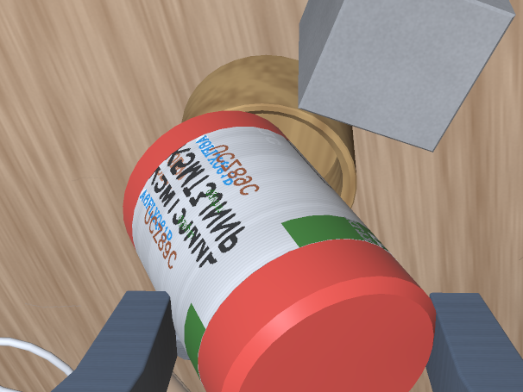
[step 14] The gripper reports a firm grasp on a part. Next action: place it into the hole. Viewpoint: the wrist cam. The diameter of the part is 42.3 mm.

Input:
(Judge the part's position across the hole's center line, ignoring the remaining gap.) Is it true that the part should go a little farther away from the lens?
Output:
Yes

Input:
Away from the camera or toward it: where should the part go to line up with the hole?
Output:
Away from it

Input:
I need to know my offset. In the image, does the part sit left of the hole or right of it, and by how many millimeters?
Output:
Left of it, 13 mm

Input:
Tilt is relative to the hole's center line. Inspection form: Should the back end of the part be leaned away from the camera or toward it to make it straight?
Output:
The back end should be leaned 4° away from the camera.

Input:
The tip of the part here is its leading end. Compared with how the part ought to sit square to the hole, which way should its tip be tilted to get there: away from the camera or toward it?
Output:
Toward it

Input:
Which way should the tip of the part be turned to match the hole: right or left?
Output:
Right

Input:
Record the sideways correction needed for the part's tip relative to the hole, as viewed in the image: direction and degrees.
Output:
Right, 26°
